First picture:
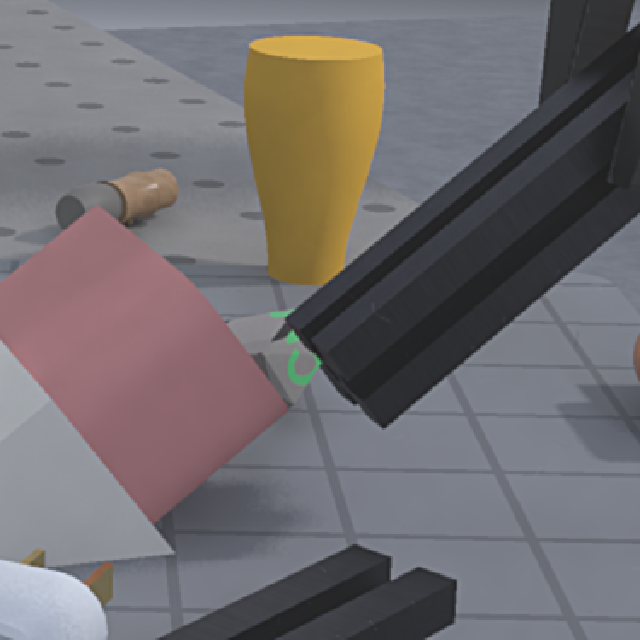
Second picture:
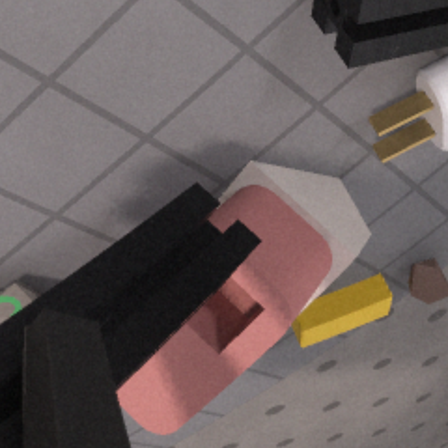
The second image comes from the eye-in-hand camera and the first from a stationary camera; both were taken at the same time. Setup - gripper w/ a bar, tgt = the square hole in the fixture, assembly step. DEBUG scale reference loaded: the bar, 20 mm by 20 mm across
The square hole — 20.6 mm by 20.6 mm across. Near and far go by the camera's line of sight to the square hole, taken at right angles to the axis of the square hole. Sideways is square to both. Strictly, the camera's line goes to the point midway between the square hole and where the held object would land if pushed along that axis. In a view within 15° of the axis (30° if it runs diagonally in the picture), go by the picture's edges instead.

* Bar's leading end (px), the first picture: (333, 373)
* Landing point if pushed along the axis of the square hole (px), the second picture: (223, 223)
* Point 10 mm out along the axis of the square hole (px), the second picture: (194, 323)

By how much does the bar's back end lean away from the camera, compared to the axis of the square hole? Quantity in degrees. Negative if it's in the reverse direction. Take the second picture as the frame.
0

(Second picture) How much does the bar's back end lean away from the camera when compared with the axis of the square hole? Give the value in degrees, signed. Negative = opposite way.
0
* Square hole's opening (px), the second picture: (212, 305)
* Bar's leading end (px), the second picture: (206, 239)
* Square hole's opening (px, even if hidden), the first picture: (218, 330)
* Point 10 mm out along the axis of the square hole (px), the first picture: (258, 296)
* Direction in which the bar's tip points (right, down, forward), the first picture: [-0.77, 0.63, -0.10]
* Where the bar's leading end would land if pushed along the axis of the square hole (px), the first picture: (292, 408)
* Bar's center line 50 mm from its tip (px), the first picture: (536, 203)
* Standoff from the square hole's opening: 10.0 mm
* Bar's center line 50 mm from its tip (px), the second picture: (85, 343)

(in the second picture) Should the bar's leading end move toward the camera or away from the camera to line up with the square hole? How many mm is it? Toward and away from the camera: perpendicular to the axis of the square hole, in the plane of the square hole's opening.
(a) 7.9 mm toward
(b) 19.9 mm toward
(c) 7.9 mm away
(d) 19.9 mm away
d

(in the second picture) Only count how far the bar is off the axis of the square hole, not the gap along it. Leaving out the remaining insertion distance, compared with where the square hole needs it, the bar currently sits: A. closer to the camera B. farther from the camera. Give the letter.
A

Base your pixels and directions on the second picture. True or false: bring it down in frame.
True

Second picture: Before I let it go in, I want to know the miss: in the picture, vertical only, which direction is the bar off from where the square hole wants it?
Up
